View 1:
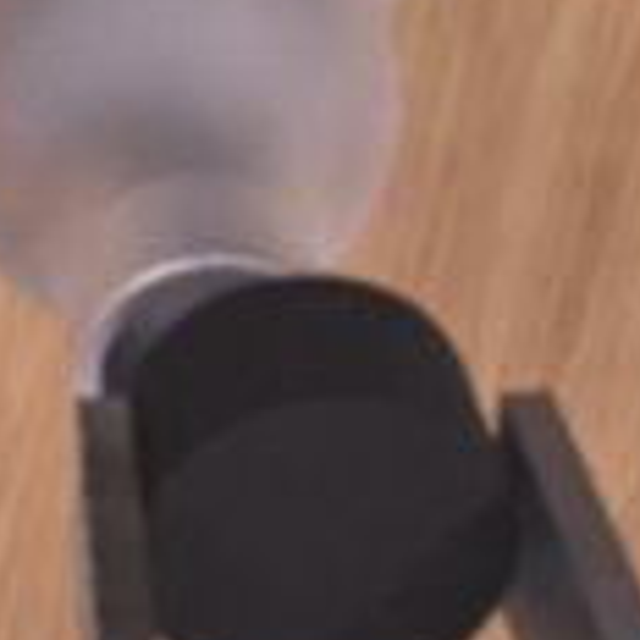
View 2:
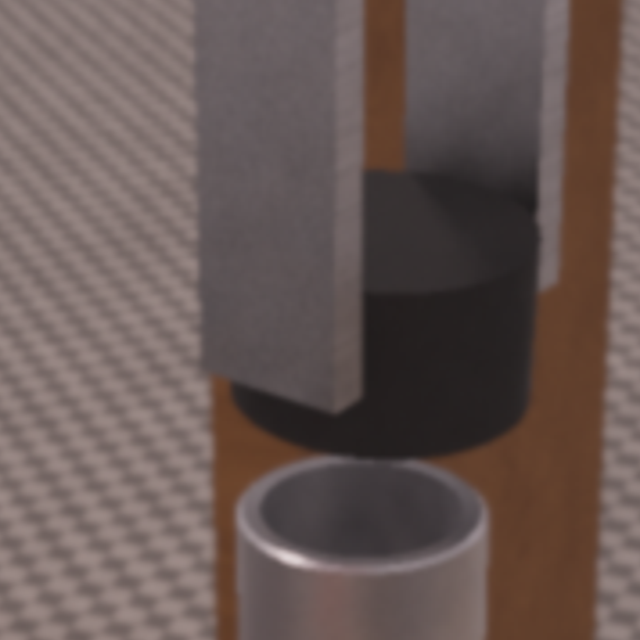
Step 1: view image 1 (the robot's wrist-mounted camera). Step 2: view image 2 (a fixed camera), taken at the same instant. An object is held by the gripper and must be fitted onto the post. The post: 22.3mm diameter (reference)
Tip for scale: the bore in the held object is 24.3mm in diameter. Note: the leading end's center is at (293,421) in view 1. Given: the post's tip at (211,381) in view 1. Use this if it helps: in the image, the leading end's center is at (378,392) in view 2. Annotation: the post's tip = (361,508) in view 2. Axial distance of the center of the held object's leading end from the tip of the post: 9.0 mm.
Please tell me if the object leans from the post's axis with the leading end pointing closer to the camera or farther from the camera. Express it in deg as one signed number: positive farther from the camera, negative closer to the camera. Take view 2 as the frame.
1

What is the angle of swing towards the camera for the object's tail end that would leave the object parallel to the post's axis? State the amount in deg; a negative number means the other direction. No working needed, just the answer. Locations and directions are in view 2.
-1

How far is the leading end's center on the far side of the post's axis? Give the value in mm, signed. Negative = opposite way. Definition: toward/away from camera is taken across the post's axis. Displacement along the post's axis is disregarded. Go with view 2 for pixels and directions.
5.3
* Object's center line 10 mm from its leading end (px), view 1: (313,502)
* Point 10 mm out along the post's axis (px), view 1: (225,451)
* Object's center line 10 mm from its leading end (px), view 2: (383,292)
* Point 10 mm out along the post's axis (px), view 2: (361,408)
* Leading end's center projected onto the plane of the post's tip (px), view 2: (377,481)
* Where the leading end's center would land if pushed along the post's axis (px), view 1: (277,359)

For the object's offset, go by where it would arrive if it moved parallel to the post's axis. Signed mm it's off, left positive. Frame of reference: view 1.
-5.5 mm

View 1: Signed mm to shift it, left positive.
5.5 mm
